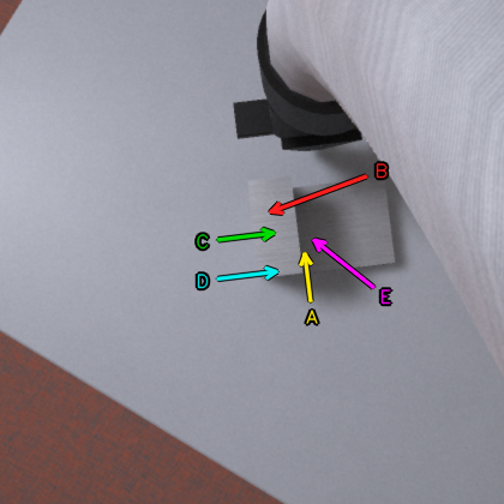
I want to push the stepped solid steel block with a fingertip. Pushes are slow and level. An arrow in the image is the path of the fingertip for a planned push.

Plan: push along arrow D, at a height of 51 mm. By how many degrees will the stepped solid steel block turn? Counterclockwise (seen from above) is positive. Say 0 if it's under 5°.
15
